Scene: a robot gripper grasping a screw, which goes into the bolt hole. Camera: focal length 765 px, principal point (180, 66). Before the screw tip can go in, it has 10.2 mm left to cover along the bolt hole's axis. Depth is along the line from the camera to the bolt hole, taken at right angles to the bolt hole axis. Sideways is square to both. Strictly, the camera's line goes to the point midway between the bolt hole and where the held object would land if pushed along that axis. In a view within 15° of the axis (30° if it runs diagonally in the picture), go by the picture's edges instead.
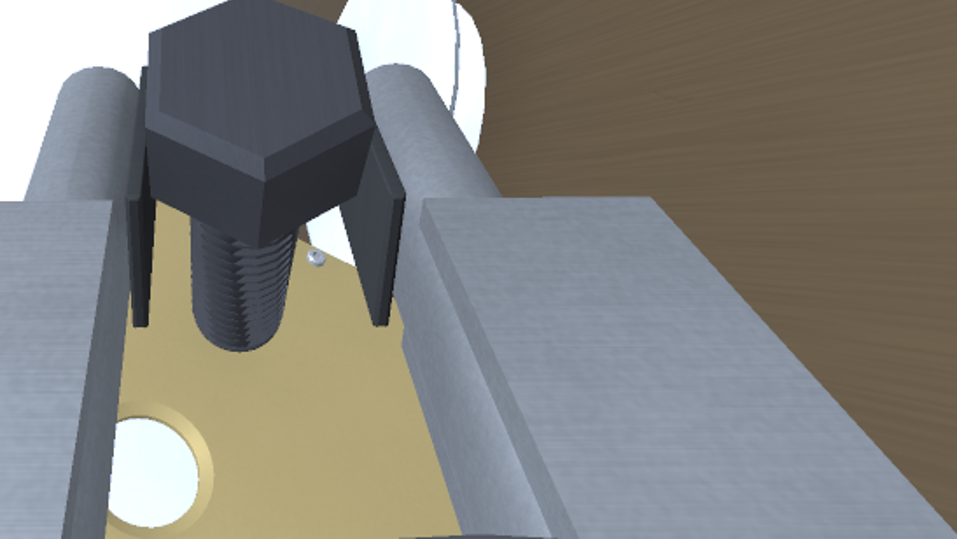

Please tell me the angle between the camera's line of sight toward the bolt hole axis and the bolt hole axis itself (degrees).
31.2°

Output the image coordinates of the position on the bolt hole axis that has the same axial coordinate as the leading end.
(162, 427)

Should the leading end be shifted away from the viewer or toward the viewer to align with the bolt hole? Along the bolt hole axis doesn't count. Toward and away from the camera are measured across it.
Toward

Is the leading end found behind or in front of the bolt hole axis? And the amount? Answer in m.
Behind, 0.027 m

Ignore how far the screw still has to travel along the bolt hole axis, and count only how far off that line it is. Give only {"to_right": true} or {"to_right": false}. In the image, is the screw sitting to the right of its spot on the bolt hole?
{"to_right": true}

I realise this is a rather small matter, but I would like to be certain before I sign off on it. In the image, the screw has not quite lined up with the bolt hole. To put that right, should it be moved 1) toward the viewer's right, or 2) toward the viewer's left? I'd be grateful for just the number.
2

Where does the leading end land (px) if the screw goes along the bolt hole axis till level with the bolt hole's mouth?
(221, 345)

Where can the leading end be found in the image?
(237, 309)

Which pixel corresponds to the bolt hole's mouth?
(147, 464)

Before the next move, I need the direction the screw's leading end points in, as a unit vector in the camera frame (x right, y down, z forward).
[0.02, 0.67, 0.74]

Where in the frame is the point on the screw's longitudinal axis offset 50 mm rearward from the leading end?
(251, 133)

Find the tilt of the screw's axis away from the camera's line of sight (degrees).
24.9°

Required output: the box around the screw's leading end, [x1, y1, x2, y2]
[196, 271, 279, 350]

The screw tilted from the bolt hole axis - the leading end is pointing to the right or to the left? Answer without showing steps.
Right

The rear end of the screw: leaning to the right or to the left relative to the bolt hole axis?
Left

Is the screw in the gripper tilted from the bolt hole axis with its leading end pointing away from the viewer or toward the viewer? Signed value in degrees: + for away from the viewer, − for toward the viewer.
19.1

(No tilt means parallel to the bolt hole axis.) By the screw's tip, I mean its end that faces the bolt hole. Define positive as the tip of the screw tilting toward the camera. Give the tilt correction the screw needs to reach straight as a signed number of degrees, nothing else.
19.1

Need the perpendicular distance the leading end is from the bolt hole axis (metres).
0.027 m

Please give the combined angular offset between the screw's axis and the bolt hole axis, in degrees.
20.8°
